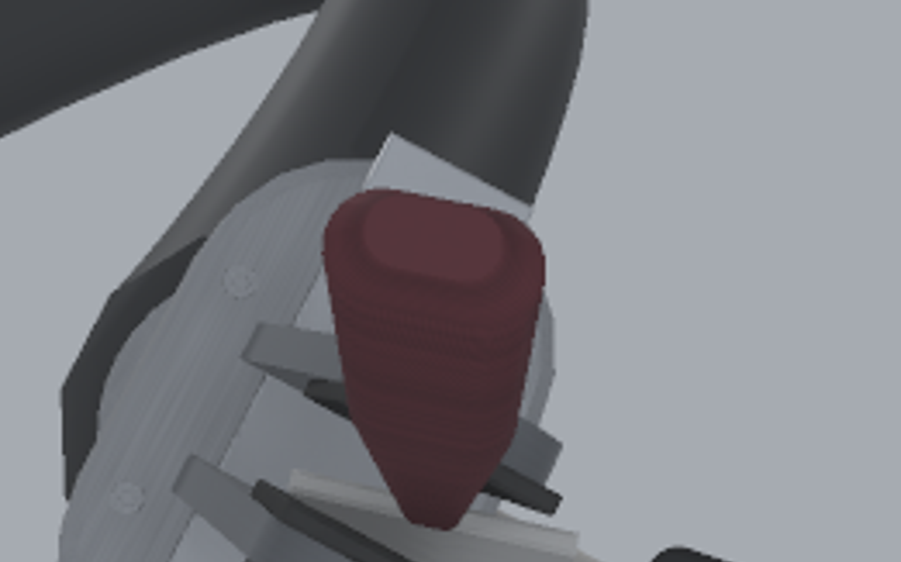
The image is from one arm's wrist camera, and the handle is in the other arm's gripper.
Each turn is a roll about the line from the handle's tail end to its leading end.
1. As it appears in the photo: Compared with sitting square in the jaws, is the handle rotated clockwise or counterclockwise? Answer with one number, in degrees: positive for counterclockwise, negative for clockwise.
15.7

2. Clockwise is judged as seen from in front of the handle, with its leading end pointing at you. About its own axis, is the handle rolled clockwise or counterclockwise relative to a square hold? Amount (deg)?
Counterclockwise, 15.7 deg

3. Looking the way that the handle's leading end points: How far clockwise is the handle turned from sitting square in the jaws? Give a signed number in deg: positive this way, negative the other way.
15.7
